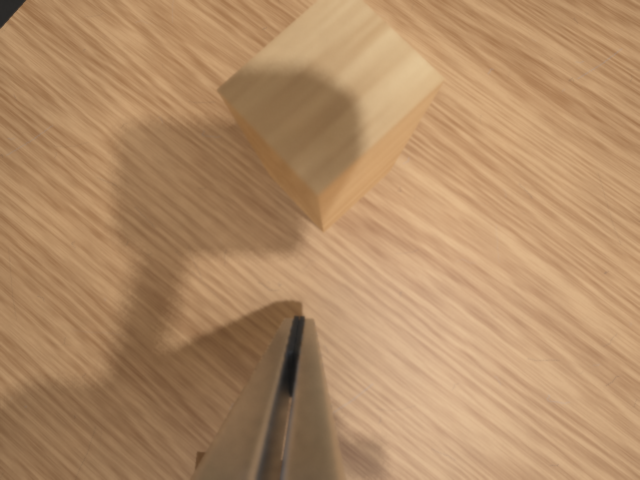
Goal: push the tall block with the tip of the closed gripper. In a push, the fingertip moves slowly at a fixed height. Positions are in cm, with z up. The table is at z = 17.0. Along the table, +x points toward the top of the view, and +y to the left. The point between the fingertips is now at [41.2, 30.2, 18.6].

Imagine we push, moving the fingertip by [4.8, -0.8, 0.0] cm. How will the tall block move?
It slides along with almost no turn.
